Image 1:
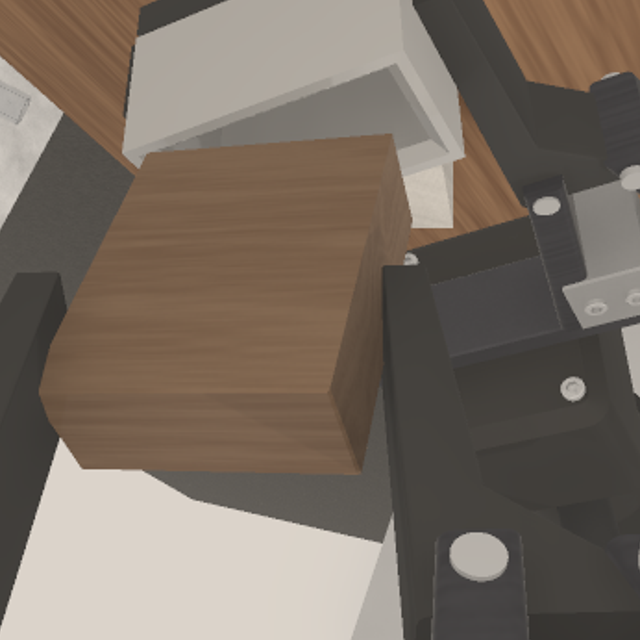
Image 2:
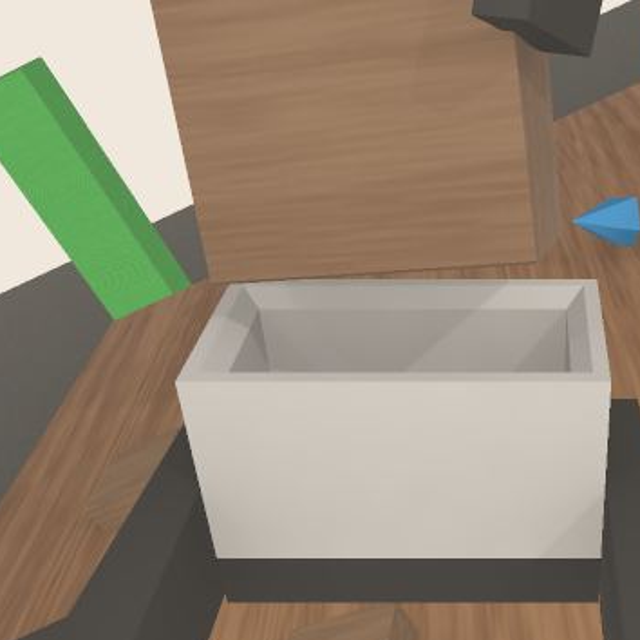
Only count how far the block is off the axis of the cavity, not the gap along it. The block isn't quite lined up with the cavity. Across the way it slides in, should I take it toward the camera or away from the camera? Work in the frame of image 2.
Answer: toward
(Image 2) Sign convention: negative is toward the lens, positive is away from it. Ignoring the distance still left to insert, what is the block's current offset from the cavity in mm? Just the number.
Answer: 2.3
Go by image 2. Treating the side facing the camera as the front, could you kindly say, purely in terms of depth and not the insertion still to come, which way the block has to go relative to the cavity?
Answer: Toward the front
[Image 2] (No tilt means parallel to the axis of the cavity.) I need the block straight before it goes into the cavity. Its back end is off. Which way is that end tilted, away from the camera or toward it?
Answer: Away from the camera.
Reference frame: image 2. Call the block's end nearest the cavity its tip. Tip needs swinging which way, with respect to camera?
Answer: Away from the camera.
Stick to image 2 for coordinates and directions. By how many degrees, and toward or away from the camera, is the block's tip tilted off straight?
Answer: 15.4 degrees, toward the camera.
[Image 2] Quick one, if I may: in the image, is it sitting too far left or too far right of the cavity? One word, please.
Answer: left
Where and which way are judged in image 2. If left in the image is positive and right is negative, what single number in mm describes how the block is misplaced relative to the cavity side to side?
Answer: +0.8 mm
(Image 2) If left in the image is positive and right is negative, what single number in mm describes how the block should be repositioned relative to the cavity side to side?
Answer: -0.8 mm
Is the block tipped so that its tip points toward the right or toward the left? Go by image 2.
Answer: Its tip points toward the right.
